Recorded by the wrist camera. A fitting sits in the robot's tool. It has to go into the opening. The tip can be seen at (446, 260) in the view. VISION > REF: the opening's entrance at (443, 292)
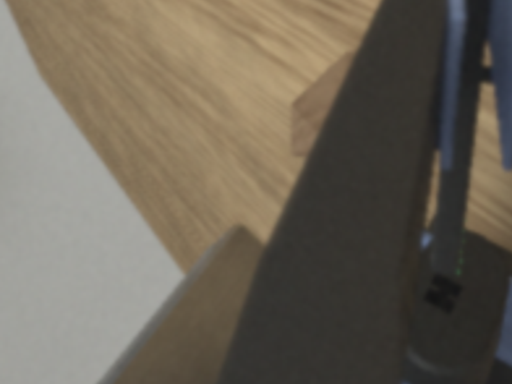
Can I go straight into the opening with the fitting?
No. Turn the fitting 16° clockwise, as seen from its back end. Then guide it straight in.
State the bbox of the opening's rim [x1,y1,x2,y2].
[424, 271, 461, 314]
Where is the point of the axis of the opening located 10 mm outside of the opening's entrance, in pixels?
(446, 257)
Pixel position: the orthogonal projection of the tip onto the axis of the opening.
(446, 262)
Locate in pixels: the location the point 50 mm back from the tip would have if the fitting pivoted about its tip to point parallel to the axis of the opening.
(470, 24)
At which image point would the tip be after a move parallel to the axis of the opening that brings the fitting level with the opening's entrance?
(443, 291)
